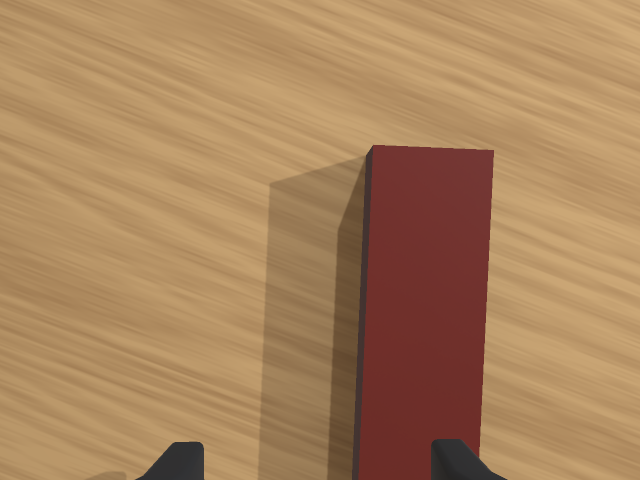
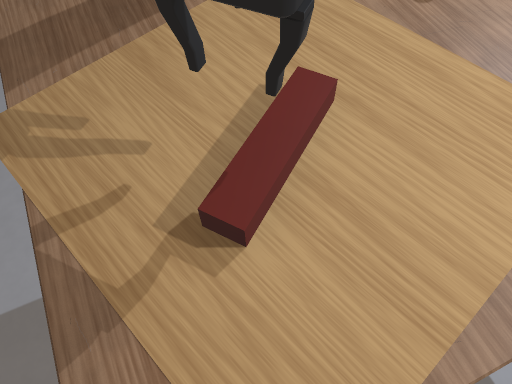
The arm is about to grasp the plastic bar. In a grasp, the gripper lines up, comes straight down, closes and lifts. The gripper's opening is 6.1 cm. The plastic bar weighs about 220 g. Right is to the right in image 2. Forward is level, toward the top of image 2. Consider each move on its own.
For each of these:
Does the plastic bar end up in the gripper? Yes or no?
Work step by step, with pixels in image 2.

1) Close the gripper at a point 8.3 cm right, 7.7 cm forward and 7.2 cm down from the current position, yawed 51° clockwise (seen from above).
Open fingertips: (310, 60) and (328, 98)
Their height above the table: 1.2 cm
Way in: a finger hits the plastic bar at (325, 86).
Answer: No

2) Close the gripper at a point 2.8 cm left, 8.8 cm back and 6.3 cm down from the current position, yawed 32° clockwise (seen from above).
Open fingertips: (186, 183) and (221, 236)
Their height above the table: 2.1 cm
Way in: clear.
The fingers overlap it by 0.8 cm from their tips.
They meet a corner or a slope.
That's too steep for friction to hold.
Answer: No

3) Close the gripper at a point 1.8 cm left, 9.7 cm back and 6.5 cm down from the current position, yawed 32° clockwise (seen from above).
Open fingertips: (197, 193) and (233, 247)
Their height above the table: 2.0 cm
Way in: clear.
The fingers overlap it by 1.0 cm from their tips.
They meet a corner or a slope.
That's too steep for friction to hold.
Answer: No

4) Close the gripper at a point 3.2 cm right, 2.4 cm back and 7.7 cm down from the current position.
Open fingertips: (244, 147) and (303, 168)
Their height above the table: 0.7 cm
Way in: clear.
The fingers overlap it by 2.3 cm from their tips.
Width at the pads: 4.3 cm
Once gripped, the pads press on it head-on.
Weight: about 220 g
Center of mass: (274, 147), 0.6 cm horizontally from the middle of where it's gripped
The pads can hold that.
Answer: Yes

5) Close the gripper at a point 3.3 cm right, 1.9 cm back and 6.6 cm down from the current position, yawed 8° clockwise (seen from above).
Open fingertips: (247, 132) and (303, 159)
Their height above the table: 1.8 cm
Way in: clear.
The fingers overlap it by 1.1 cm from their tips.
Width at the pads: 4.4 cm
Once gripped, the pads press on it about 5° from head-on.
Weight: about 220 g
Center of mass: (274, 147), 0.1 cm horizontally from the middle of where it's gripped
The pads can hold that.
Answer: Yes

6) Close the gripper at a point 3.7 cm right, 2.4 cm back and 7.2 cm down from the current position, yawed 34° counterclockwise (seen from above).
Open fingertips: (246, 158) and (310, 149)
Their height above the table: 1.2 cm
Way in: a finger hits the plastic bar at (237, 154).
Answer: No
